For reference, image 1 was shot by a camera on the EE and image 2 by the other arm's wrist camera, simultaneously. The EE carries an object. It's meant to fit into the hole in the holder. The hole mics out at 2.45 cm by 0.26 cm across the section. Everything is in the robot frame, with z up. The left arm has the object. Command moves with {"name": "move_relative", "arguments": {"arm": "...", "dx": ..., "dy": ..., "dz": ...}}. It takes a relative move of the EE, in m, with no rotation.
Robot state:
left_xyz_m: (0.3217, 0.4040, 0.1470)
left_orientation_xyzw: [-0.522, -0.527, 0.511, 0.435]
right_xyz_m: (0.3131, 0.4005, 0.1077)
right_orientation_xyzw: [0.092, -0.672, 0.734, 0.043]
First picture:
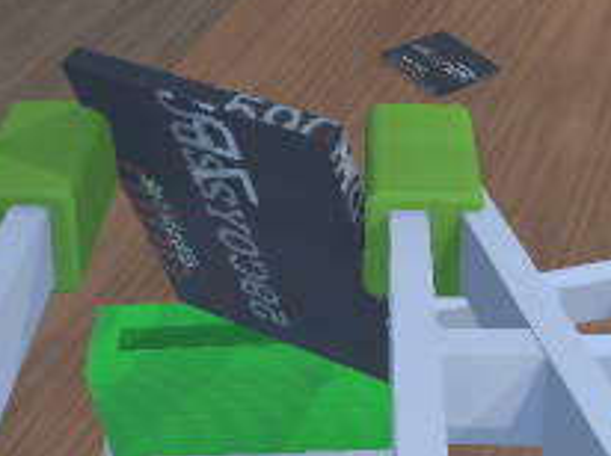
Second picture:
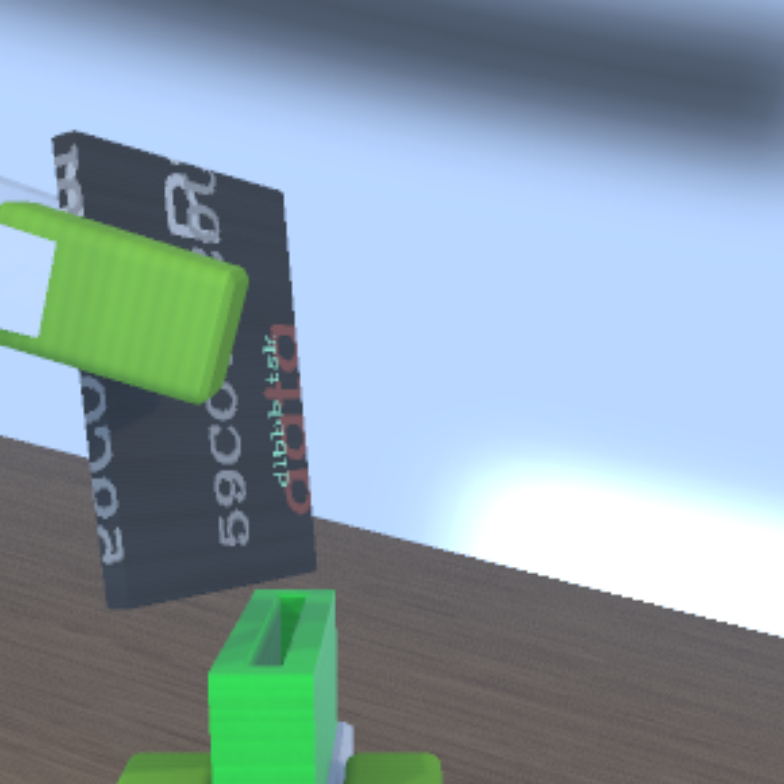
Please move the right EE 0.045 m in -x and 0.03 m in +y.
{"name": "move_relative", "arguments": {"arm": "right", "dx": -0.0450, "dy": 0.0300, "dz": 0.0000}}
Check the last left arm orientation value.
[-0.522, -0.527, 0.511, 0.435]
